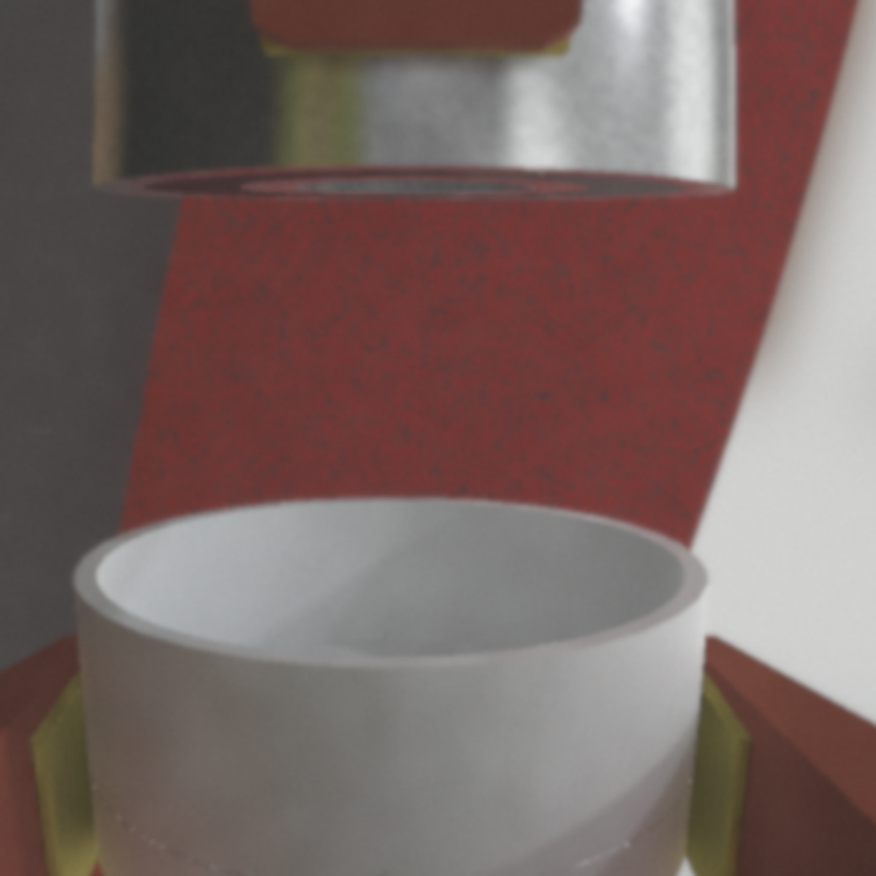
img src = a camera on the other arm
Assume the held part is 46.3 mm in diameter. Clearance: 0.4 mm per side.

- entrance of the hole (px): (391, 560)
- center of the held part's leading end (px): (414, 187)
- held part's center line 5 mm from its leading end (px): (414, 119)
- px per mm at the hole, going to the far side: 3.1
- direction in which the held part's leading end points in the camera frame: [0.00, 0.99, 0.14]
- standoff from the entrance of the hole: 0.0294 m
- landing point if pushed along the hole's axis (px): (413, 580)
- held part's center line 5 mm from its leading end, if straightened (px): (414, 119)
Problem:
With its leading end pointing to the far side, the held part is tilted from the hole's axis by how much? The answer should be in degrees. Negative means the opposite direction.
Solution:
+1.2
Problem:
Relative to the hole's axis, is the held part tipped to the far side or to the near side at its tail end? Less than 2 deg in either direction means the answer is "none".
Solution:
none
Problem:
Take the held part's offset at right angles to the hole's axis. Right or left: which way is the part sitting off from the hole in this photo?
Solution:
right
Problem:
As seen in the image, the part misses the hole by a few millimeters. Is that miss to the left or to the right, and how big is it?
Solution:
To the right, 1.7 mm
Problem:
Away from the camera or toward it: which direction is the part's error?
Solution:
Toward the camera.
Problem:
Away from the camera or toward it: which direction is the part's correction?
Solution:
Away from the camera.
